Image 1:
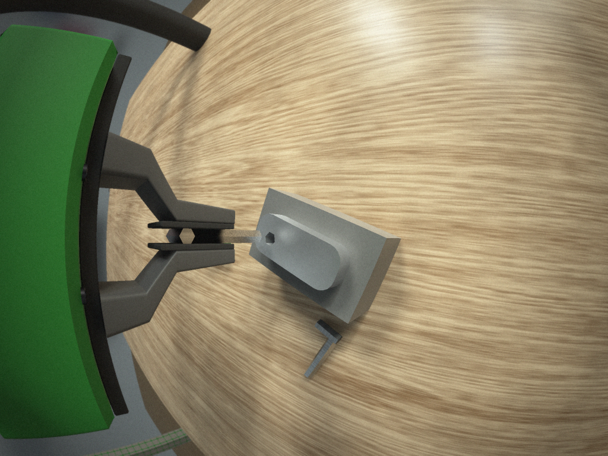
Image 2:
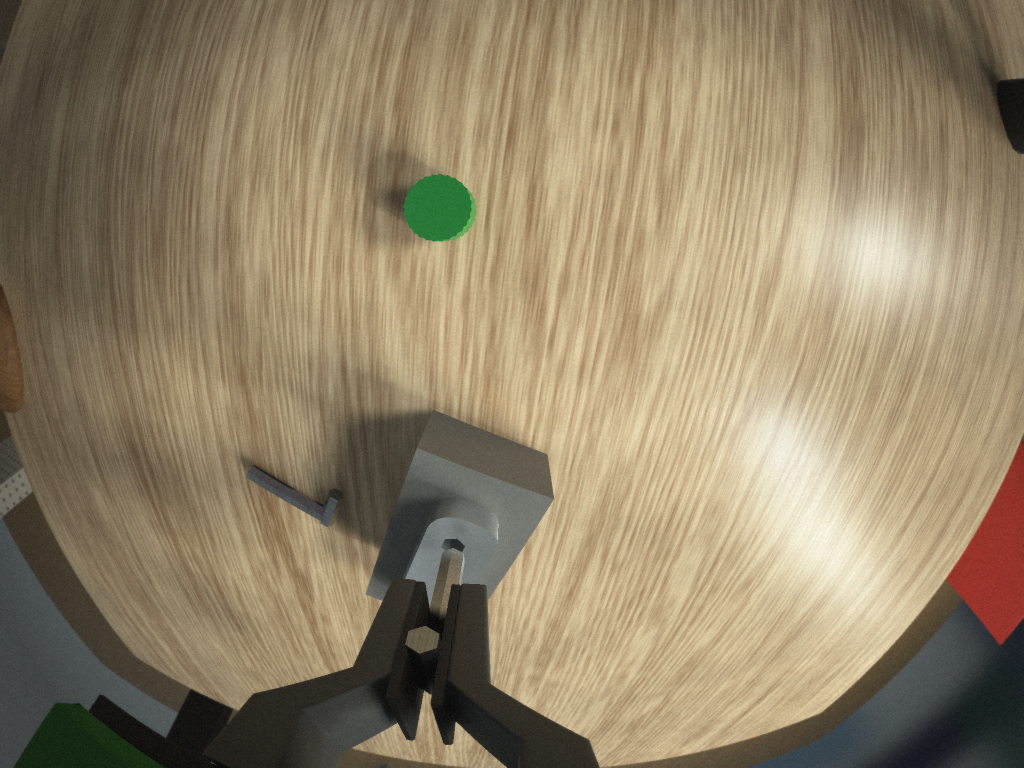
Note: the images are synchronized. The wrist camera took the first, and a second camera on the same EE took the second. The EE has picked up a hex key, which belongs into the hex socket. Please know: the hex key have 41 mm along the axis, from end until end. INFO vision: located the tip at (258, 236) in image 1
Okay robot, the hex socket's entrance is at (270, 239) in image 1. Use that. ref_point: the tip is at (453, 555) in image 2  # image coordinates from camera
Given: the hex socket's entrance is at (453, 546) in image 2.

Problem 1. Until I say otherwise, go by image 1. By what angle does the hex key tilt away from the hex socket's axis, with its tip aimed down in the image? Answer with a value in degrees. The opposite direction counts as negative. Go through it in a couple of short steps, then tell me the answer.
Tip at (258, 236)
30 mm back along its center line: (201, 236)
If it were straight, that would be at (203, 235)
The difference has a component of 1.1 px down in the image
At about 2.51 px/mm, that's 1.1 / 2.51 = 0.4 mm
Its rear end leans asin(0.4 / 30) = 1° that way, so its tip points up in the image
Final answer: -1
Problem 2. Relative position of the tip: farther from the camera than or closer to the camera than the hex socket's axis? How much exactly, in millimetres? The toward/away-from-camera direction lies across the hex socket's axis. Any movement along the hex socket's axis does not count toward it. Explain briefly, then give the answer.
Image 1: tip at (258, 236), hex socket at (270, 239)
Image 2: tip at (453, 555), hex socket at (453, 546)
Let g be the gap along the axis, d the offset away from image 1's camera, and s the offset downward in image 1
s ≈ -1.1 mm
In image 1 it looks 5.8 mm out along the axis: 0.71 g + 0.71 d = 5.8
In image 2 it looks 2.4 mm out along the axis: 0.7 g - 0.7 d + 0.13 s = 2.4
Solving: g = 5.9 mm, d = 2.3 mm
Final answer: farther, 2.3 mm
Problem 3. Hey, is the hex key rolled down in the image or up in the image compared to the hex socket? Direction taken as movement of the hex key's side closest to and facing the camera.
up
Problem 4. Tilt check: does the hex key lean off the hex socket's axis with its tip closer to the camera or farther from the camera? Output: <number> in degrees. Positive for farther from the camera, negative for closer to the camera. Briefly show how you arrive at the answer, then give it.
If it were straight, the hex key would be seen about 48° from end-on
It's seen about 50° from end-on
Its rear end leans 50 - 48 = 2° farther from the camera, so its tip points closer to the camera
Final answer: -2
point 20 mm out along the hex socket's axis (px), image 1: (237, 238)
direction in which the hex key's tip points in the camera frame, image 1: [0.63, 0.03, 0.77]
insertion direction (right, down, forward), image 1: [0.60, 0.04, 0.80]
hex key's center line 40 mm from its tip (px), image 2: (429, 682)
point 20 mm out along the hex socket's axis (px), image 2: (444, 600)
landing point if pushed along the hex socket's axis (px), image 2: (456, 541)
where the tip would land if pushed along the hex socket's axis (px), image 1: (266, 236)
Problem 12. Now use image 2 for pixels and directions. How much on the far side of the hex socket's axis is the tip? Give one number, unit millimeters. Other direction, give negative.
-2.4
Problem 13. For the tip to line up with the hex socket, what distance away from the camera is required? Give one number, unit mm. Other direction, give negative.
2.4
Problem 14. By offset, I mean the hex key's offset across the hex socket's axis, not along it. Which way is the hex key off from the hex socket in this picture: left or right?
right
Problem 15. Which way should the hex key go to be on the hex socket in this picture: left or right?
left
